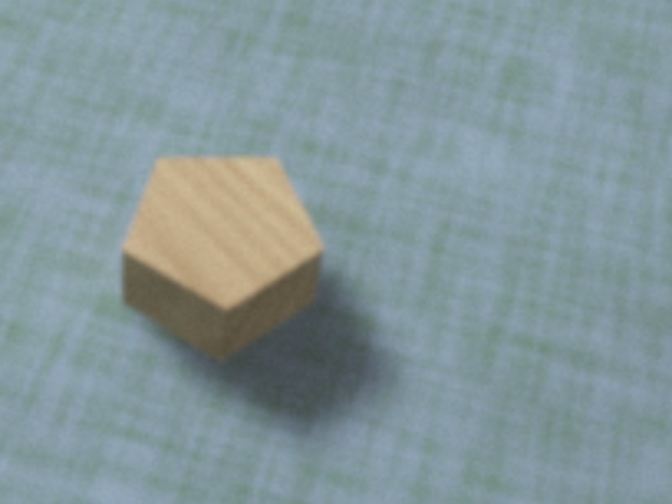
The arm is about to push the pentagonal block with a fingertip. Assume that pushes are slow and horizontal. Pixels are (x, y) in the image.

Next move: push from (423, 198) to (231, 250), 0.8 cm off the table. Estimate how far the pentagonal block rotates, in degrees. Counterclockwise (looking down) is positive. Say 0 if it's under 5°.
0
